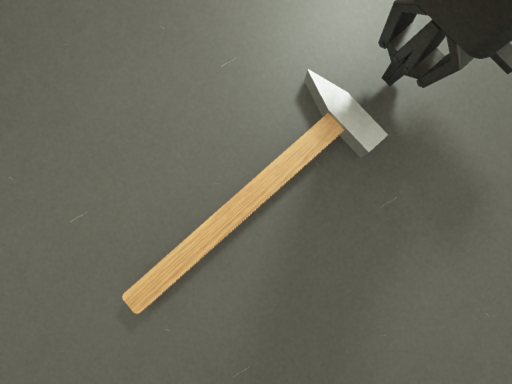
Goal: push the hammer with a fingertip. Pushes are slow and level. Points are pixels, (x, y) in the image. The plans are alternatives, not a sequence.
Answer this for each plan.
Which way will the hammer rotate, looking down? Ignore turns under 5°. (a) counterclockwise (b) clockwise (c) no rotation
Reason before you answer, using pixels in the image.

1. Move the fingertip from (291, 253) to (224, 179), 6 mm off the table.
Center of mass: (330, 131)
Looking along the push, its line passes 91 mm left of the center of mass.
Pushing on the left turns it clockwise.
Answer: b

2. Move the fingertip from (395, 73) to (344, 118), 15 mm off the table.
Center of mass: (330, 131)
The line of the push goes through the center of mass.
That leaves almost no lever to turn it.
Answer: c

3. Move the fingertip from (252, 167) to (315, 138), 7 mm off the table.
Center of mass: (330, 131)
Looking along the push, its line passes 1 mm left of the center of mass.
The fingertip meets that side 74° from head-on, so it slides along it, and the force ends up right of the center of mass.
That turns it counterclockwise.
Answer: a

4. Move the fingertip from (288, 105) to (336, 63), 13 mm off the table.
Center of mass: (330, 131)
Looking along the push, its line passes 38 mm left of the center of mass.
Pushing on the left turns it clockwise.
Answer: b

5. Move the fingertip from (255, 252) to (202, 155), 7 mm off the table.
Center of mass: (330, 131)
Looking along the push, its line passes 102 mm left of the center of mass.
Pushing on the left turns it clockwise.
Answer: b

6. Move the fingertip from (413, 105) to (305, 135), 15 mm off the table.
Center of mass: (330, 131)
Looking along the push, its line passes 1 mm right of the center of mass.
That leaves almost no lever to turn it.
Answer: c
